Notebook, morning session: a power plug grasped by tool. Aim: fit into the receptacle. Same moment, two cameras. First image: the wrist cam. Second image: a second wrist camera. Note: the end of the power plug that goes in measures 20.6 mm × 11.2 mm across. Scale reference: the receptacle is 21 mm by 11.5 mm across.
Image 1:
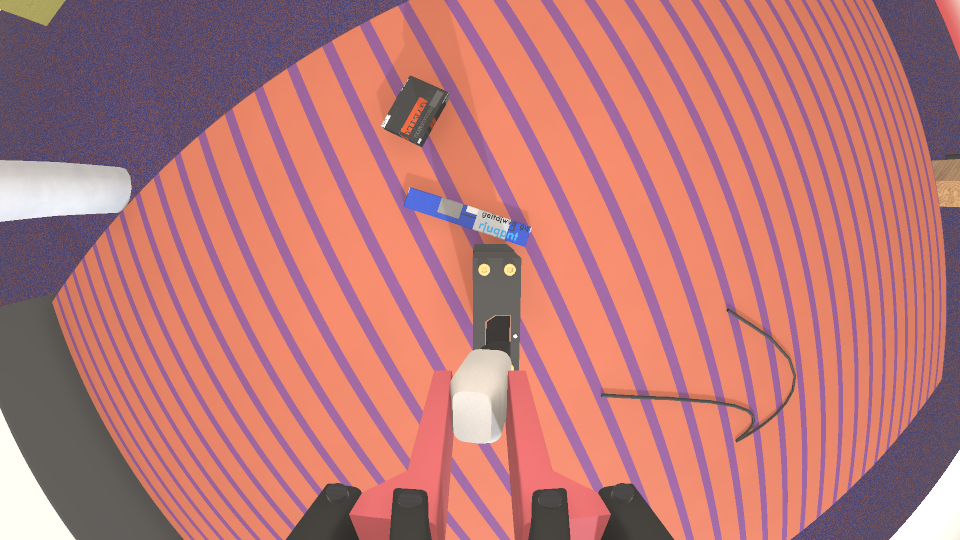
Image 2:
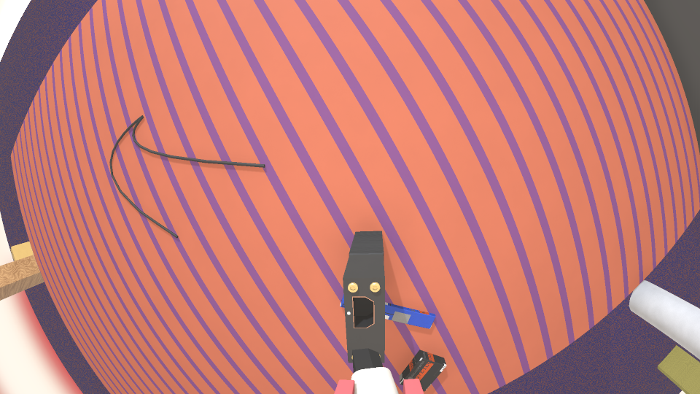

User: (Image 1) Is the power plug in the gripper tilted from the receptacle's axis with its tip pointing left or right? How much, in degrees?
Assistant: 11 degrees right

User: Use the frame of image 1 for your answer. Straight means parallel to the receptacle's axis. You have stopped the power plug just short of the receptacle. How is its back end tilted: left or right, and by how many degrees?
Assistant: Left, 11°

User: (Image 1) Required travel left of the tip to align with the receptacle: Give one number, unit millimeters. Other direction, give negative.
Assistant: -2.7

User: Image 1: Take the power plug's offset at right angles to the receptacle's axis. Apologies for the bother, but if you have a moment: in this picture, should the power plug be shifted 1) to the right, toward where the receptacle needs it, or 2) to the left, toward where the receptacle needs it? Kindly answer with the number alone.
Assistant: 1

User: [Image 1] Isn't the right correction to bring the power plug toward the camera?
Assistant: No

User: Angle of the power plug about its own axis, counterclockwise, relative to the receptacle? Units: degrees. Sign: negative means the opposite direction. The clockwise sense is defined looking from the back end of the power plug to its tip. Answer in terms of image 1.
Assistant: 0
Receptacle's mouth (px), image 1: [497, 336]
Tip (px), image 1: [495, 366]
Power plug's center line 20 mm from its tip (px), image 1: [485, 387]
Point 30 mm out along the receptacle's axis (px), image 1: [501, 357]
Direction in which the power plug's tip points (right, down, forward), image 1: [0.19, -0.11, 0.97]
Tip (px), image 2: [365, 365]
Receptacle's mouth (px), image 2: [363, 313]
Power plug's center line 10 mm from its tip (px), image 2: [369, 380]
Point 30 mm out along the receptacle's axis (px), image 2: [360, 343]
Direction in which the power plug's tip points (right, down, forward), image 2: [-0.11, -0.12, 0.99]
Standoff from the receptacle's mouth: 45.0 mm
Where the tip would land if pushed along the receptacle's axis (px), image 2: [368, 315]
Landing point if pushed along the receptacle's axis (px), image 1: [491, 332]

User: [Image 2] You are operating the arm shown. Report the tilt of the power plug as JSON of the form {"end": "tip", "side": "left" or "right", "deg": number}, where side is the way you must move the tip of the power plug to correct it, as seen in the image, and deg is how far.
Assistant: {"end": "tip", "side": "right", "deg": 11}

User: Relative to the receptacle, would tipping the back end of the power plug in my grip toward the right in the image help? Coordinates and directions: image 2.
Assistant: No
